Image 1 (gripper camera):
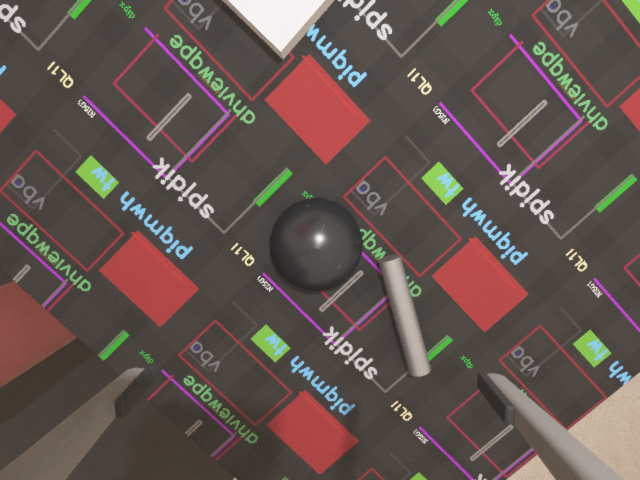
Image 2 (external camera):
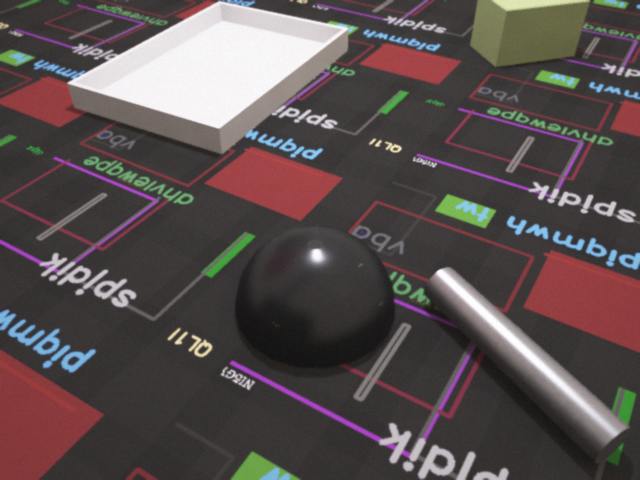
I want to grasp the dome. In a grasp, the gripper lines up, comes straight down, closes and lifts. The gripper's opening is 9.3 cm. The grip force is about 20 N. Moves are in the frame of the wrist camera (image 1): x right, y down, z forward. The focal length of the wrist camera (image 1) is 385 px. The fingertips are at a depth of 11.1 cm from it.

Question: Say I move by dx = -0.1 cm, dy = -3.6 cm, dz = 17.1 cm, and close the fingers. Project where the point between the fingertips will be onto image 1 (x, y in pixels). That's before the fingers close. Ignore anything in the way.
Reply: [316, 244]

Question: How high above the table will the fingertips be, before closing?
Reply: 2.4 cm

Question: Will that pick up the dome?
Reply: No

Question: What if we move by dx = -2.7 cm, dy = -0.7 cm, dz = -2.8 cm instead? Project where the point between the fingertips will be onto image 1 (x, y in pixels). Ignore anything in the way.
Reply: [191, 390]

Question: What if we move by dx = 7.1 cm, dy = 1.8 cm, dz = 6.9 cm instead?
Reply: [469, 362]

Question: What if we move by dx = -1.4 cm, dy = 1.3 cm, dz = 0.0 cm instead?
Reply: [266, 423]

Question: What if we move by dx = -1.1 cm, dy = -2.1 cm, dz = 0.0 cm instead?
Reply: [277, 305]

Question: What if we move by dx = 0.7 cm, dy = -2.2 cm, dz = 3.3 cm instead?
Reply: [335, 287]

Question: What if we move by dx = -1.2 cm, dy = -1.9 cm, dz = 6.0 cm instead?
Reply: [291, 286]

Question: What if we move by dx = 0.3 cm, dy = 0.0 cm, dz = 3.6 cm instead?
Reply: [323, 343]

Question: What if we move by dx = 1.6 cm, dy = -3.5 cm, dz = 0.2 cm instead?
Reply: [371, 254]
